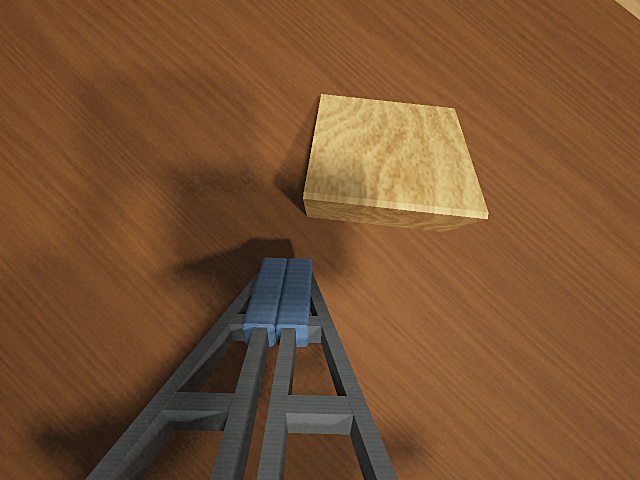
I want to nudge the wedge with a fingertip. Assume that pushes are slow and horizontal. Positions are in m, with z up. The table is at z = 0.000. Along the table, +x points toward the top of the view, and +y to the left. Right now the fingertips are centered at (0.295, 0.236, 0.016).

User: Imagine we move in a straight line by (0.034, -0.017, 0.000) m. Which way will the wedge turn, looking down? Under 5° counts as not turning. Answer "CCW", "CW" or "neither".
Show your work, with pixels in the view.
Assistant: The push goes from (288, 267) to (340, 167).
In the view, it goes mostly up.
The center of mass is at (385, 171). Projected to the push's height, it's at (389, 164).
The push's line passes left of the center of mass.
Pushing up, left of the center of mass, turns it clockwise.
Answer: CW

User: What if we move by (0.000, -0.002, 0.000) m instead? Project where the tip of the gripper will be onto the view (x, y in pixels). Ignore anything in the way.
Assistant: (293, 267)

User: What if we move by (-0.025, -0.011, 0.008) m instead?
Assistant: (321, 356)

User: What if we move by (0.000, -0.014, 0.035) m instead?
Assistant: (337, 267)

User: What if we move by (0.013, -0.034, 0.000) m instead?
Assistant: (392, 227)
